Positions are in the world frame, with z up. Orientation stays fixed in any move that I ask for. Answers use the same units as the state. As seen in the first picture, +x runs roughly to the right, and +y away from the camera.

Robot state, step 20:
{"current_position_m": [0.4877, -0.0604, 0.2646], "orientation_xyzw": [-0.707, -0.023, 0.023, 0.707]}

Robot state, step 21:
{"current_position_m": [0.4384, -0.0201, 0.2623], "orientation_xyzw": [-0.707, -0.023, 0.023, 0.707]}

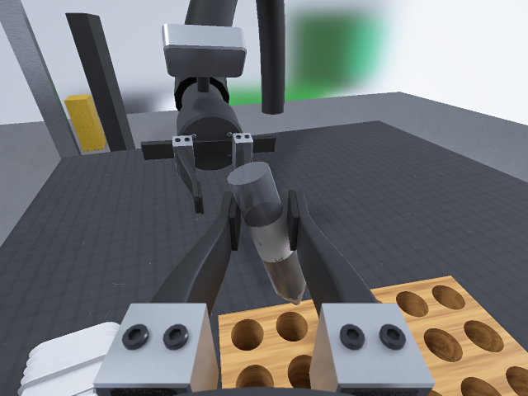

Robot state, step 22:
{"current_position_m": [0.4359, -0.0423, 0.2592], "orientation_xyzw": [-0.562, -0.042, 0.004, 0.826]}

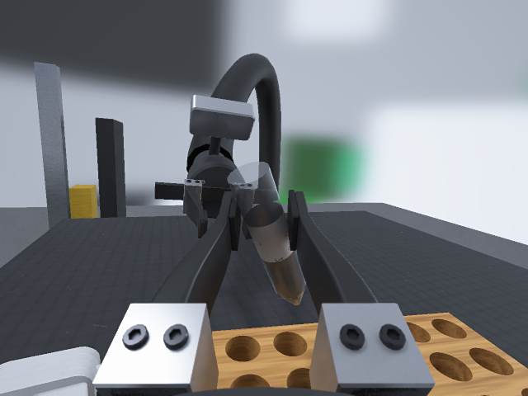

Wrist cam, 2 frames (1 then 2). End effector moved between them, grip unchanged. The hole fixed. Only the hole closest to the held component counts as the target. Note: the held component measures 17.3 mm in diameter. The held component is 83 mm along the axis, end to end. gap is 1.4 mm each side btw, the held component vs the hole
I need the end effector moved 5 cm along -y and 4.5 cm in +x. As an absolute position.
[0.4809, -0.0923, 0.2592]
